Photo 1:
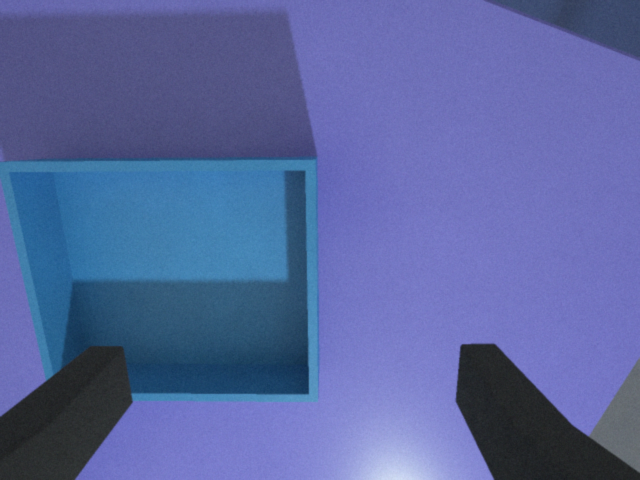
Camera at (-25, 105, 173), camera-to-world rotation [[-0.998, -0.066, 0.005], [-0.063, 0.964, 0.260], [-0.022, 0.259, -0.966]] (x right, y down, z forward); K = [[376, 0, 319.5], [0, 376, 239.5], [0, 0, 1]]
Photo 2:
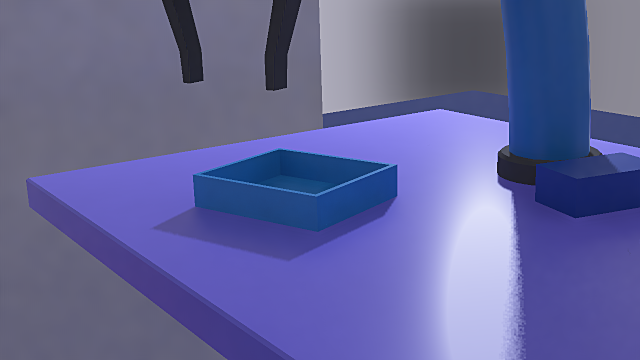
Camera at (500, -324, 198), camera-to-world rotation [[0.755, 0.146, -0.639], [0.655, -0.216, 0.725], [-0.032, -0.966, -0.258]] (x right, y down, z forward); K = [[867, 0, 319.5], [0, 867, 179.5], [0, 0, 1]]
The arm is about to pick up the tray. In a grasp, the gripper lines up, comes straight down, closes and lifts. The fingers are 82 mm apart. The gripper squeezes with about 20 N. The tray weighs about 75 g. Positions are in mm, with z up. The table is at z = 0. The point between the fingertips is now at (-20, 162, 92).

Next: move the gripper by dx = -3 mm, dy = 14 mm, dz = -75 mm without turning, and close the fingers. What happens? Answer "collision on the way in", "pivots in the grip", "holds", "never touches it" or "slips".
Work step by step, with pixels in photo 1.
Open fingertips: (222, 302) and (404, 300)
Their height above the table: 17 mm
Way in: clear.
The fingers overlap it by 10 mm from their tips.
Width at the pads: 3 mm
Once gripped, the pads press on it head-on.
Weight: about 75 g
Center of mass: (185, 276), 61 mm horizontally from the middle of where it's gripped
The pads can hold that.
Answer: holds
